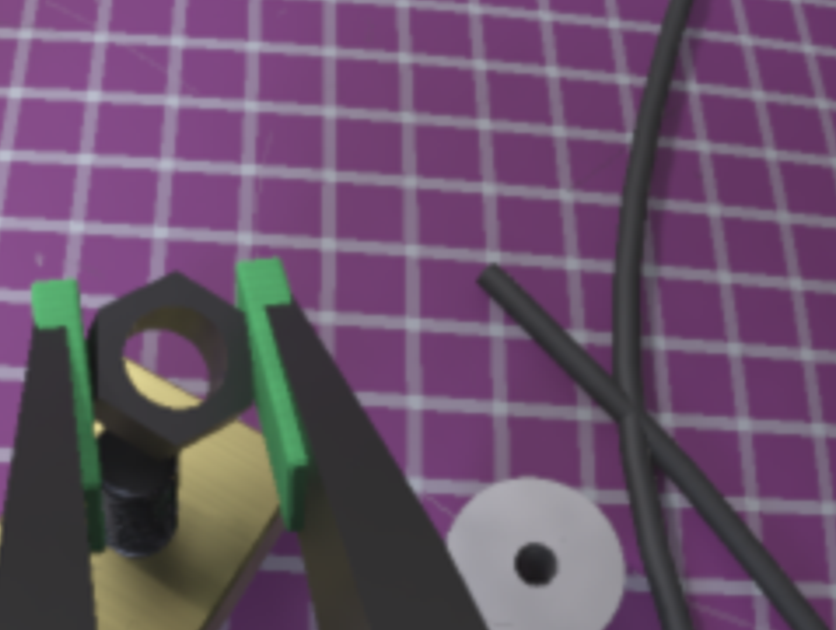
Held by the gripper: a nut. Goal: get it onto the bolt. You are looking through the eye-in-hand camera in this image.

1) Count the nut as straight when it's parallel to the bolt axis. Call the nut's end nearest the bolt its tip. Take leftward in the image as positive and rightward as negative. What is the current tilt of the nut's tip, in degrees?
11°
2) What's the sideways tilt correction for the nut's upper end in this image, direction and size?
Left, 11°
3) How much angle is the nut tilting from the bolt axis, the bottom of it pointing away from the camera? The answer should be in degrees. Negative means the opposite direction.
12
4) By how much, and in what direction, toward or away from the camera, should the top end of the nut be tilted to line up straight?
12° away from the camera
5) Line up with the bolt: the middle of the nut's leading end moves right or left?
Left
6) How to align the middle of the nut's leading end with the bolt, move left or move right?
Left
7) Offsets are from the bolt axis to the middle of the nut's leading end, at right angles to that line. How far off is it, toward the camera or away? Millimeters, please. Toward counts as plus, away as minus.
-9 mm
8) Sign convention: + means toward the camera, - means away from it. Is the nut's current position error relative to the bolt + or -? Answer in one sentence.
The error is -.
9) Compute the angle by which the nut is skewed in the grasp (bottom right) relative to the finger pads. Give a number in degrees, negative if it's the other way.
-10
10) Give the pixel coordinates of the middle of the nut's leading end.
(159, 377)
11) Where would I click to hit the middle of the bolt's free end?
(135, 454)
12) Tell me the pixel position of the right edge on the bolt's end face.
(180, 453)
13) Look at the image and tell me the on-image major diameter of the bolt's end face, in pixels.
89 px
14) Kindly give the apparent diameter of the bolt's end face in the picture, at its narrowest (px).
81 px
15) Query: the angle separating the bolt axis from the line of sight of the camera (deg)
24°
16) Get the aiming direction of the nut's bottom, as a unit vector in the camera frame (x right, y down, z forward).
[-0.15, 0.27, 0.95]
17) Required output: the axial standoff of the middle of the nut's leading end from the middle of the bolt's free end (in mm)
5 mm
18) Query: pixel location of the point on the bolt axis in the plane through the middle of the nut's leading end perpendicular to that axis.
(135, 439)
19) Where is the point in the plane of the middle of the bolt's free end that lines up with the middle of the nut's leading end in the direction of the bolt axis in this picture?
(159, 394)
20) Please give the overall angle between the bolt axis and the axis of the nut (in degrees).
16°
